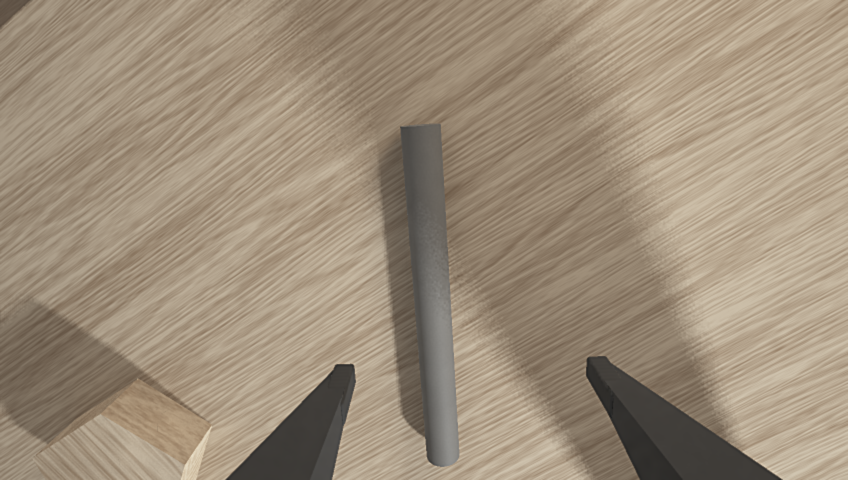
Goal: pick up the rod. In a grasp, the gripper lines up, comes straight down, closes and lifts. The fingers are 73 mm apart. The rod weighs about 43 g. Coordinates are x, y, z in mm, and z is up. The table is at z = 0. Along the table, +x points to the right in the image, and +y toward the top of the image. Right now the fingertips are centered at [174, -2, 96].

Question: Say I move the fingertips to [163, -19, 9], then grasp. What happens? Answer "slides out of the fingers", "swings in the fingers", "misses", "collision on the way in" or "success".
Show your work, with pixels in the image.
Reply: Open fingertips: [361, 308] and [505, 304]
Their height above the table: 9 mm
Way in: clear.
The fingers overlap it by 9 mm from their tips.
Width at the pads: 17 mm
Once gripped, the pads press on it about 5° from head-on.
Weight: about 43 g
Center of mass: [432, 307], 1 mm horizontally from the middle of where it's gripped
The pads can hold that.
Answer: success

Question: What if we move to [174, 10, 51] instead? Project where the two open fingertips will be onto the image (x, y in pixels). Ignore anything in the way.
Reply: [370, 285] and [552, 279]

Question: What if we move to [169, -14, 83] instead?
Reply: [349, 382] and [556, 376]
